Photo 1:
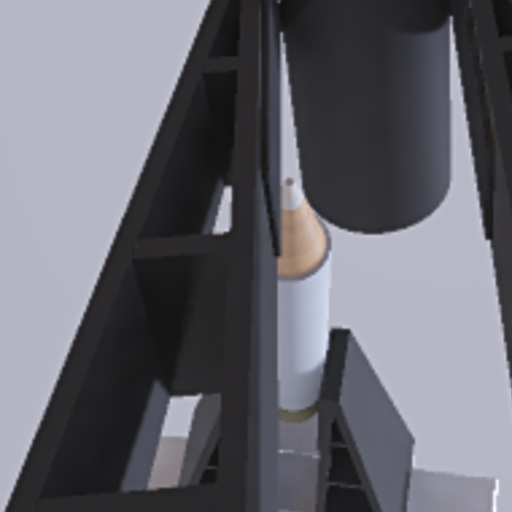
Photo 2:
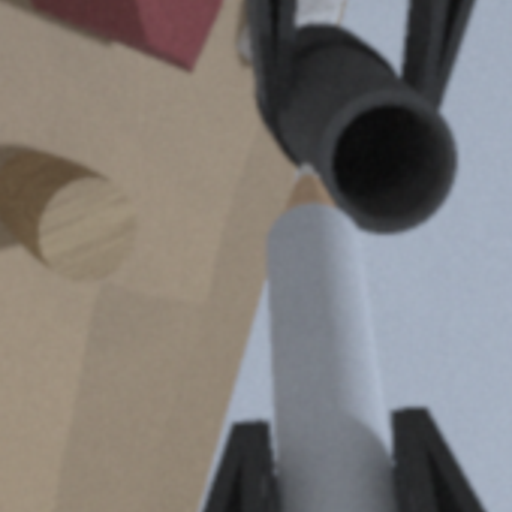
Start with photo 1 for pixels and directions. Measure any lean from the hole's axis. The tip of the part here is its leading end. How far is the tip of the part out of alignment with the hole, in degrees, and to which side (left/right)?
3.6 degrees, right

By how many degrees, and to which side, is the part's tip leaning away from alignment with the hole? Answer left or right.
3.6 degrees, right

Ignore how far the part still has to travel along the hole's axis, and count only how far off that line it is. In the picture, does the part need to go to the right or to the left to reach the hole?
It needs to go to the right.

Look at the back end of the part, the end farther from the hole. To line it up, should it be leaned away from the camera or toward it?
Toward it

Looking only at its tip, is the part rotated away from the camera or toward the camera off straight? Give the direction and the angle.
Toward the camera, 16.1°

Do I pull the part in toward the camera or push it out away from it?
Pull it in toward the camera, 1.7 mm.

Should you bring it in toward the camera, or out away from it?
In toward the camera

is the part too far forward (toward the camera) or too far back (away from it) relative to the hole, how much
too far back, 1.7 mm
